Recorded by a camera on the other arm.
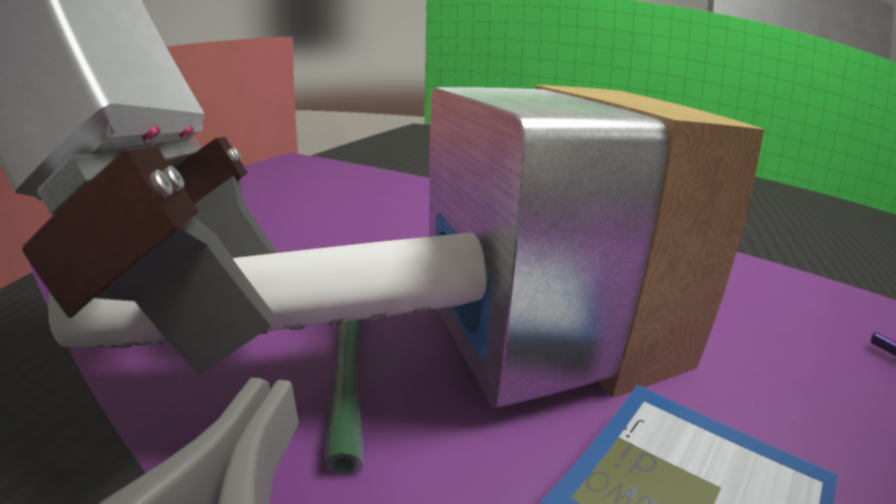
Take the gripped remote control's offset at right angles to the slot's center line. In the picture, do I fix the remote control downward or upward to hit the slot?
Fix it downward in the picture.
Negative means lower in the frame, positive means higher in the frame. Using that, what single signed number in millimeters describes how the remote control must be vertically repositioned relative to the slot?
-2.1 mm
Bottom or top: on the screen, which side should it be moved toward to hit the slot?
bottom
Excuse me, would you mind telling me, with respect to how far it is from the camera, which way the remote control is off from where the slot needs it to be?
Too near the camera
